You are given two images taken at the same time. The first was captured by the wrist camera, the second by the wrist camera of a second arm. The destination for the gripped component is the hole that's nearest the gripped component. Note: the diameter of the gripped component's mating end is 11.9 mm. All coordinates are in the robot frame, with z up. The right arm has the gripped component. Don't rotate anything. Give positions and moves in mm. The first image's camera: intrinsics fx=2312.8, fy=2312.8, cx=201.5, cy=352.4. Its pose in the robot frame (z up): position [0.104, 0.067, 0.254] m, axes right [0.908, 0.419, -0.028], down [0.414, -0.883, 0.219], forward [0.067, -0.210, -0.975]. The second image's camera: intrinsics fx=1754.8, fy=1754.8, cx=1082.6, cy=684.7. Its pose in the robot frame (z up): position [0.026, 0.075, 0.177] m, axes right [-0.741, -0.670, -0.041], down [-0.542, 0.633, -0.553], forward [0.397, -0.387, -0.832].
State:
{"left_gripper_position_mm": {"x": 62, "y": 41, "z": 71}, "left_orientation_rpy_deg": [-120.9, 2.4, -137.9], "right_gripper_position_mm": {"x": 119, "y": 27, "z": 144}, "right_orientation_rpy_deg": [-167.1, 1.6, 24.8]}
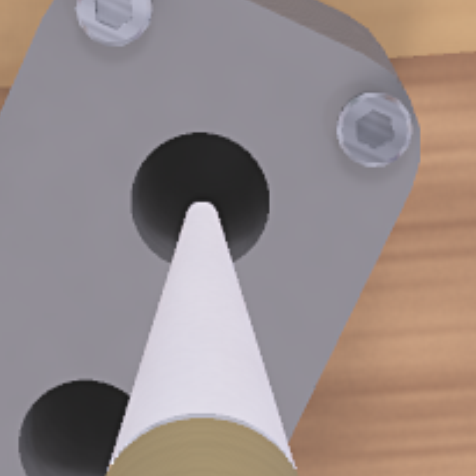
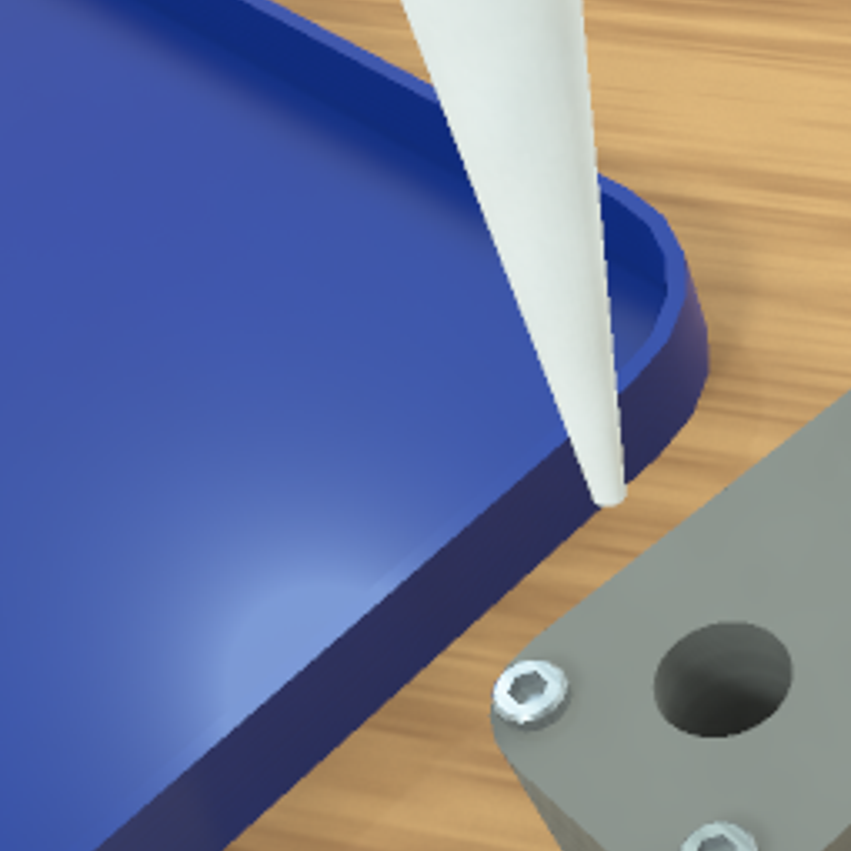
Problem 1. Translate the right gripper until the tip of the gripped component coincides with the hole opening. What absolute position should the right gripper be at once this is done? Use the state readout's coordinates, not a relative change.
{"x": 120, "y": 23, "z": 115}

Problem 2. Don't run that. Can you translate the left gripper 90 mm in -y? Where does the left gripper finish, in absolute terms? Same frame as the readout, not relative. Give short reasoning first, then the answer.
Now at {"x": 62, "y": 41, "z": 71}
Move by {"x": 0, "y": -90, "z": 0}
x: 62 + 0 = 62
y: 41 - 90 = -49
z: 71 + 0 = 71
Final answer: {"x": 62, "y": -49, "z": 71}
